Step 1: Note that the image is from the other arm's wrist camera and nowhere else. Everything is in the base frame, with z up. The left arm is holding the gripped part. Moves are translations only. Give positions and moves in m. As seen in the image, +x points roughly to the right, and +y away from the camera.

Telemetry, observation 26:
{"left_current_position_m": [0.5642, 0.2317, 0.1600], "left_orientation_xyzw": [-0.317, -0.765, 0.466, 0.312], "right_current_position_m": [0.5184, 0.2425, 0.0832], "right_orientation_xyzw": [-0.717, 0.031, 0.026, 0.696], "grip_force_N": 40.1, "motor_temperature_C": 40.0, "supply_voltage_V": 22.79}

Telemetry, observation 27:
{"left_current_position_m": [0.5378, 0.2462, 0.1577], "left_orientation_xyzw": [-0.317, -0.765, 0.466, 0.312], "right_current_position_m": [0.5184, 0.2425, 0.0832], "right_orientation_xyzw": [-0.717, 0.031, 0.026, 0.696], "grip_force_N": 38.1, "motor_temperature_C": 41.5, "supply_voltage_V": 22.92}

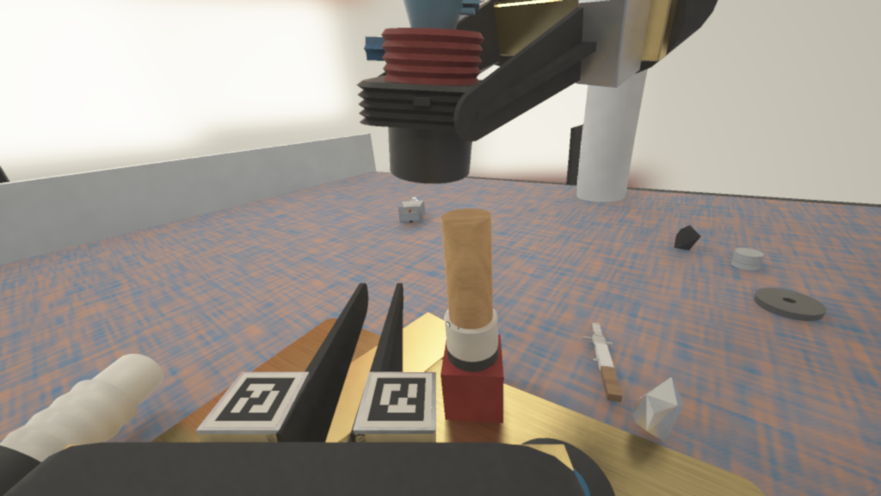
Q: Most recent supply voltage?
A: 22.92 V

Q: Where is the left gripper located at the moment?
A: [0.5378, 0.2462, 0.1577]
